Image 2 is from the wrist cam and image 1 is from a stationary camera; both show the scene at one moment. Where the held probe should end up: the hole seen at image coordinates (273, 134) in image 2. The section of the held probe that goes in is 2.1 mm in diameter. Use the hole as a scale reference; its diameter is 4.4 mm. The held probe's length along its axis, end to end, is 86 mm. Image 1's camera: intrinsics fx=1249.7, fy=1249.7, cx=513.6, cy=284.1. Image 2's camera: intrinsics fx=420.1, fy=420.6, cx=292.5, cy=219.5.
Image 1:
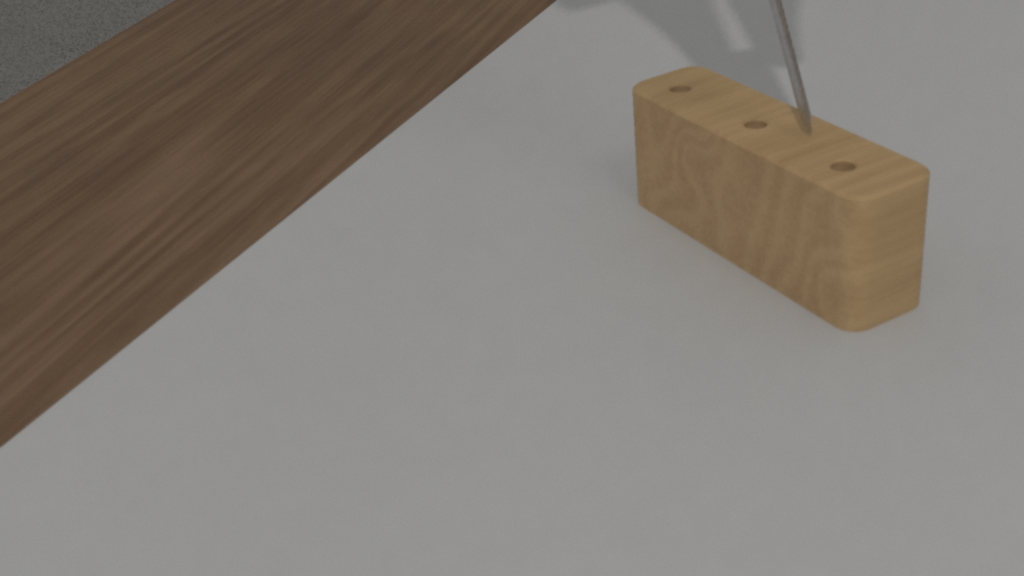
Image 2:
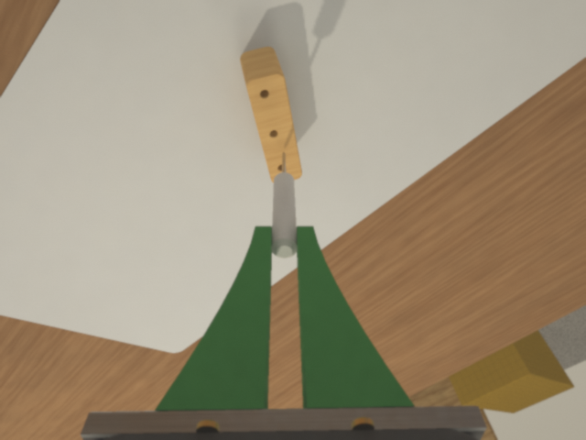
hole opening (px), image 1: (755, 123)
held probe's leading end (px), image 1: (809, 132)
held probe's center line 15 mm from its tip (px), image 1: (789, 56)
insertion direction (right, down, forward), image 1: [0.10, 0.85, 0.51]
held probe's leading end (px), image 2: (283, 151)
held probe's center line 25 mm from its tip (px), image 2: (283, 174)
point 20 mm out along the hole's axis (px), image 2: (280, 158)
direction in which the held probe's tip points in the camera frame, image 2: [-0.02, -0.58, 0.82]
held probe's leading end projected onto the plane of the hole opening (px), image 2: (283, 150)
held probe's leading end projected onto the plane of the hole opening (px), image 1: (809, 138)
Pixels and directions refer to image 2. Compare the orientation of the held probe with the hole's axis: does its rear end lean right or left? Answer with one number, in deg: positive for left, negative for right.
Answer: 7.2
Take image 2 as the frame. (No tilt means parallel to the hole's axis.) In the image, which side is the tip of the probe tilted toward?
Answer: Right
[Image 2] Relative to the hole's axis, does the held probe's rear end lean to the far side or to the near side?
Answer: near side
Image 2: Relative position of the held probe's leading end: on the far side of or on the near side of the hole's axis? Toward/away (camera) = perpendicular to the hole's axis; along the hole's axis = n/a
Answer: far side
